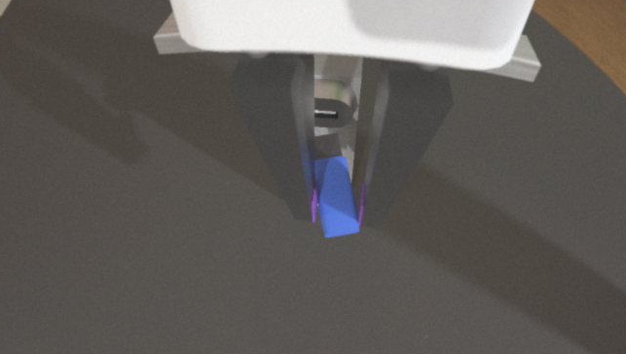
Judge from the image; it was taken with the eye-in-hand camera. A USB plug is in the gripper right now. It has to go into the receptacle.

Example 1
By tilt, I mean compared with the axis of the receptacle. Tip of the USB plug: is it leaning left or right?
Left.
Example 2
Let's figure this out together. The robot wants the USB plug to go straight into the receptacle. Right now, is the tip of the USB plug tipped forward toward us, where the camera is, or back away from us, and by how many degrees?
Forward toward us, 12 degrees.
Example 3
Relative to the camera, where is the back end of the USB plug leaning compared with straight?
Away from the camera
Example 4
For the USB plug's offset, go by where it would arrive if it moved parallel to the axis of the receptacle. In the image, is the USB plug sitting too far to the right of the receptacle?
Yes
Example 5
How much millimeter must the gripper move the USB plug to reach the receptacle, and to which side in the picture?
1.0 mm to the left
